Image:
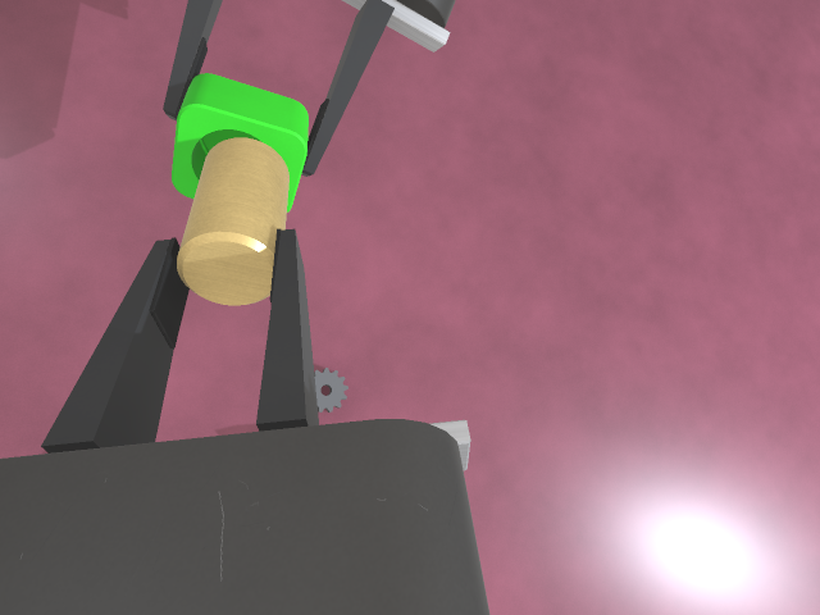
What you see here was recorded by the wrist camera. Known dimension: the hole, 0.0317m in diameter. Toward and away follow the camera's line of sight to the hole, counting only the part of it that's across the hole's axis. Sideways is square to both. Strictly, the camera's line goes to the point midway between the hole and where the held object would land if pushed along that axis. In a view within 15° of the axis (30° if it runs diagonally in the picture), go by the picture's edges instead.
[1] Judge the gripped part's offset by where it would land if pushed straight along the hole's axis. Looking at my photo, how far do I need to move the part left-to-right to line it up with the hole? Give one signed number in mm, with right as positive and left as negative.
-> -5 mm
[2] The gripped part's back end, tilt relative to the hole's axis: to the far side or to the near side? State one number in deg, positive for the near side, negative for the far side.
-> 0
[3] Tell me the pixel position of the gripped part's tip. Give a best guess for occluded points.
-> (247, 172)
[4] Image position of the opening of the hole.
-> (235, 167)
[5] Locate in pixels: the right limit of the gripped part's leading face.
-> (283, 181)
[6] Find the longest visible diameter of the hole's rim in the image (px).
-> 88
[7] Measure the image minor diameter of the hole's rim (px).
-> 69
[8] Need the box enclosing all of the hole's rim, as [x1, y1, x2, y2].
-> [191, 129, 277, 201]
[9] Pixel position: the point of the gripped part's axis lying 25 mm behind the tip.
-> (240, 211)
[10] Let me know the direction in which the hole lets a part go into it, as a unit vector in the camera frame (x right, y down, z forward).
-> [-0.11, -0.73, 0.68]
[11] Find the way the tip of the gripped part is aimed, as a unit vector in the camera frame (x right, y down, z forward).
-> [-0.11, -0.73, 0.68]
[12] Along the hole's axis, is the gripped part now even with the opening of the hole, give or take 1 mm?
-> No
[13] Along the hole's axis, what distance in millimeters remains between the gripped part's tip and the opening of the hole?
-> 3 mm
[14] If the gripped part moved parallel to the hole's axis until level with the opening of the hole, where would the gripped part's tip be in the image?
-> (248, 168)
